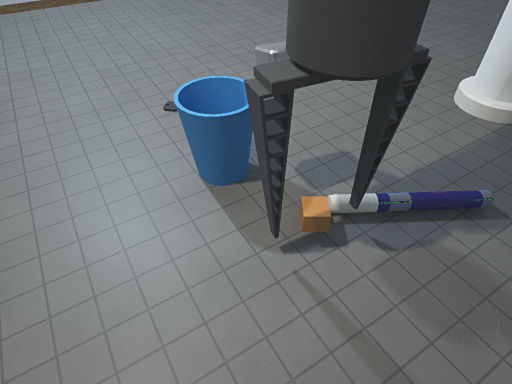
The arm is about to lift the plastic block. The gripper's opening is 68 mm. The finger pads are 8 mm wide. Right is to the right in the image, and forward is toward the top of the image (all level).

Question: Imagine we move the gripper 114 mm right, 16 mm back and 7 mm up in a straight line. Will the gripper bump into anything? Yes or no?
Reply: No
